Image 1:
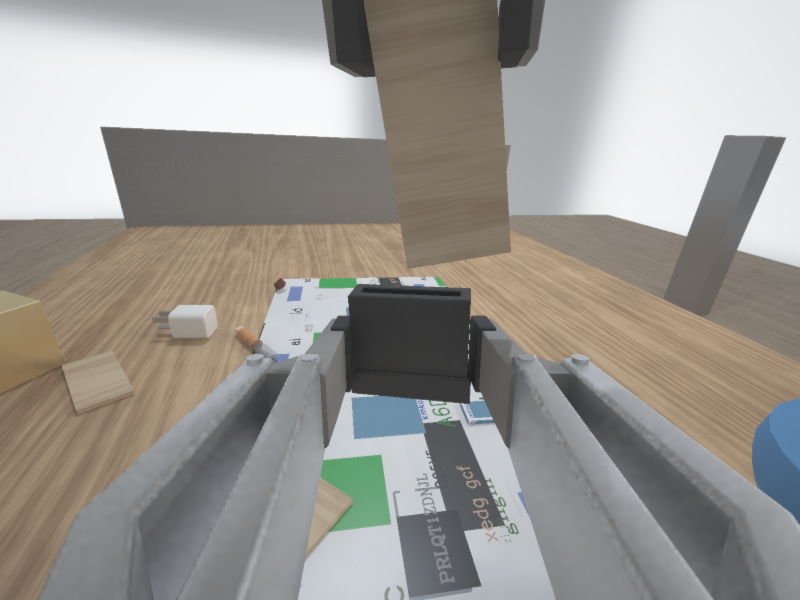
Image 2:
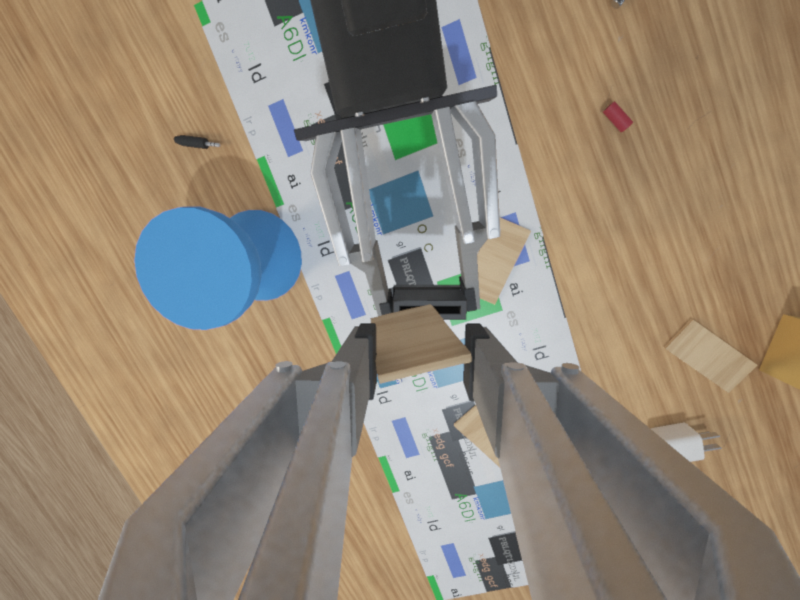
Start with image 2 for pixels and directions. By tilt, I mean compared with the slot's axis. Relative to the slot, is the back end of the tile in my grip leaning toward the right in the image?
Yes
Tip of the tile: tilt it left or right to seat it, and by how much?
Right by 8°
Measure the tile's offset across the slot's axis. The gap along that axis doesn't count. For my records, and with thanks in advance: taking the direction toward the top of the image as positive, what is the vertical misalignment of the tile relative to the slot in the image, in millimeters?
+1.1 mm
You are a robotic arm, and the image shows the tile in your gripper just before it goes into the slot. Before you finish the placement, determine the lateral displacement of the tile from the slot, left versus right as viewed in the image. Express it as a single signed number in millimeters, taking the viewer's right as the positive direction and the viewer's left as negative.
-17.1 mm
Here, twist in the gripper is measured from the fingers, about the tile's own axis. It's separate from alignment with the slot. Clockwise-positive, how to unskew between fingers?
+11°
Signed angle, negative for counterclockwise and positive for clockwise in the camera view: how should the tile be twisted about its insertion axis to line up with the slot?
11°
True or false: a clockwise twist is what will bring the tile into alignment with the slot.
True
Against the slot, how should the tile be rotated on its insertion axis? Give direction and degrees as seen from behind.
Clockwise 11°
